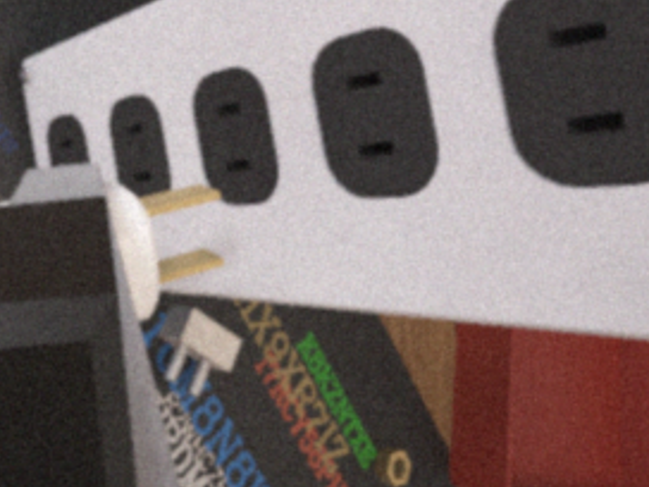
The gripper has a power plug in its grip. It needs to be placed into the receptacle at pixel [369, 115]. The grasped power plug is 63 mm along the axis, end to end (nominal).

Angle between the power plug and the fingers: 66 degrees
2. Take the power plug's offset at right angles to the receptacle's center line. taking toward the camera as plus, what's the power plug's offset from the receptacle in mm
-19 mm
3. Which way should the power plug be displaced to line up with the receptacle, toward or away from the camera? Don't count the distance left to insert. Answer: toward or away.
toward
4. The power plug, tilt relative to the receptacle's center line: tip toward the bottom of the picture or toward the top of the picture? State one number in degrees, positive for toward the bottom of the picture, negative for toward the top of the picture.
-2
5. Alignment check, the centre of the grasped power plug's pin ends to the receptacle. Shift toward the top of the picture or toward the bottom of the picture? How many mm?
13 mm up
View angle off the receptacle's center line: 38 degrees
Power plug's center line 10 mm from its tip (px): (166, 236)
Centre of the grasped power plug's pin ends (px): (213, 223)
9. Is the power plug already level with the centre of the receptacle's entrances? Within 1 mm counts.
No
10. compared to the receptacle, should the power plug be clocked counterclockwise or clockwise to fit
counterclockwise
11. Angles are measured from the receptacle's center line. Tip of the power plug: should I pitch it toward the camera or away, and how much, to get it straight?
Away, 10°
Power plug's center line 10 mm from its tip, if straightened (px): (171, 234)
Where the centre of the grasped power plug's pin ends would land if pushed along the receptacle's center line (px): (308, 200)
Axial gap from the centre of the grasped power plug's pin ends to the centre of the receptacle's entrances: 26 mm
